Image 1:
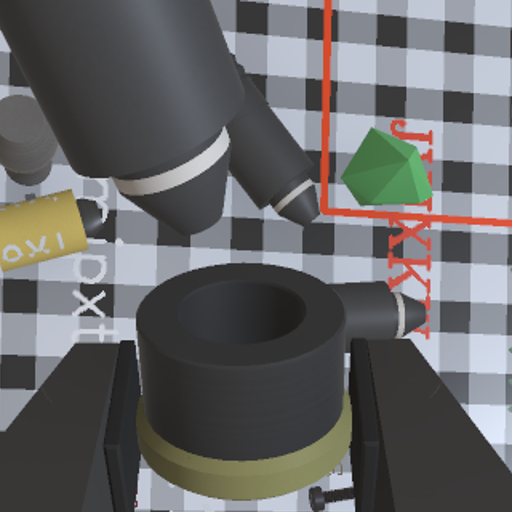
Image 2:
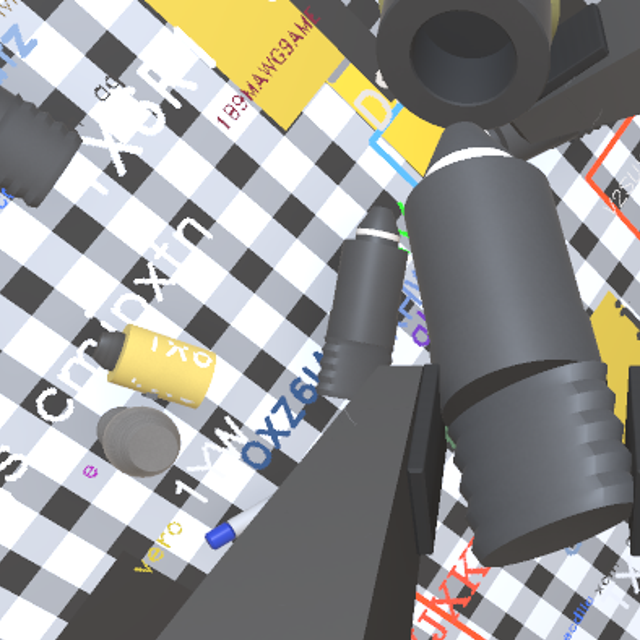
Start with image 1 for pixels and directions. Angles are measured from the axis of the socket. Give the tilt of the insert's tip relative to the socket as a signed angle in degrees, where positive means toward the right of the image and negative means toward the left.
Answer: +19.3°
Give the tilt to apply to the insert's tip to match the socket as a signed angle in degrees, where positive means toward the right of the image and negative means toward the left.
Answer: -19.3°
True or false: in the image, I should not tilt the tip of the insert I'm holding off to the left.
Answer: False
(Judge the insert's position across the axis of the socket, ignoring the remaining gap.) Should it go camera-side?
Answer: Yes.
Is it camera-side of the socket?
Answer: No.
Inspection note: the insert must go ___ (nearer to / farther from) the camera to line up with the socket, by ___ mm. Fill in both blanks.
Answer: Nearer to, 4.4 mm
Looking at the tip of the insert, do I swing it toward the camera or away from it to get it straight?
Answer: Toward
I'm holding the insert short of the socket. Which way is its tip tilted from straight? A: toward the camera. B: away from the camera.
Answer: B
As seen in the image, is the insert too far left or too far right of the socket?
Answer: Too far left
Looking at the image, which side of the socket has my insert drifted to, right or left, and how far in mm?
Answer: Left, 5.7 mm
